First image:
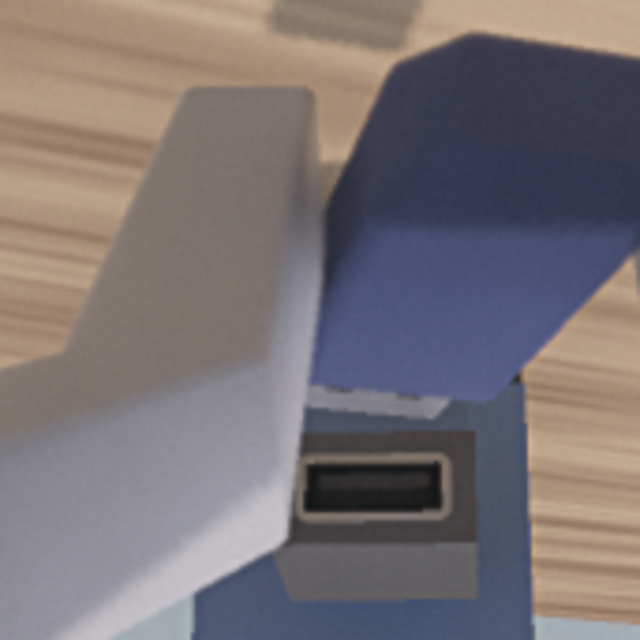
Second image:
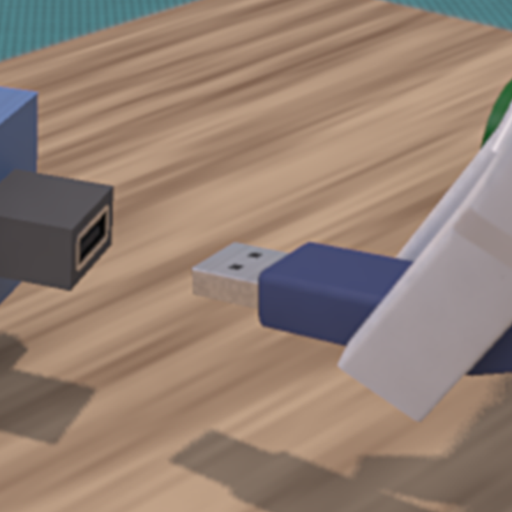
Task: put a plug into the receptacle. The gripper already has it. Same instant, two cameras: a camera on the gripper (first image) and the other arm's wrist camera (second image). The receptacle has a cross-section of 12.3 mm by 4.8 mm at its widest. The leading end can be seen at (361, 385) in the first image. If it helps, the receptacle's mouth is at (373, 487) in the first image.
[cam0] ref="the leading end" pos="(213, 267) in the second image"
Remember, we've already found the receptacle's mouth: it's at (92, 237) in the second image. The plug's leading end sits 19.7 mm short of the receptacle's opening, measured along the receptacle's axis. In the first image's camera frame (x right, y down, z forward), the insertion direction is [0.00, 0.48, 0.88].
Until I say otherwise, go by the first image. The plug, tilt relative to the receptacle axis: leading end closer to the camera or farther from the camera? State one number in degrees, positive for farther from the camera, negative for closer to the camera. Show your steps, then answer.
Leading end at (361, 385)
30 mm back along its center line: (460, 241)
If it were straight, that would be at (329, 185)
The difference has a component of 66.0 px closer to the camera
At about 14.25 px/mm, that's 66.0 / 14.25 = 4.6 mm
Its rear end leans asin(4.6 / 30) = 9° that way, so its leading end points farther from the camera
=> 9
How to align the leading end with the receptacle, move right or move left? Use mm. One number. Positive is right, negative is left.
-0.4
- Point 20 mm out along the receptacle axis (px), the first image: (357, 397)
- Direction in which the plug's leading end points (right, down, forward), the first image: [-0.27, 0.36, 0.89]
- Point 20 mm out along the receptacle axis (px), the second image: (216, 260)
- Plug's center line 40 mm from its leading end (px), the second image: (470, 322)
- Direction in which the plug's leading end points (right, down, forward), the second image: [-0.71, -0.18, 0.68]
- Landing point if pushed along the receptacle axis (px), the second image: (91, 245)
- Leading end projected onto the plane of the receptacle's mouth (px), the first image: (375, 474)
